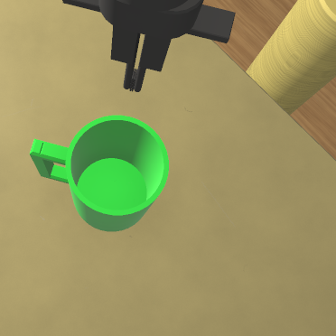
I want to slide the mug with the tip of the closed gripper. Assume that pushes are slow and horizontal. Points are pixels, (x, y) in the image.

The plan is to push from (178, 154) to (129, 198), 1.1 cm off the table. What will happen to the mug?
It slides, and turns clockwise by about 25° (seen from above).
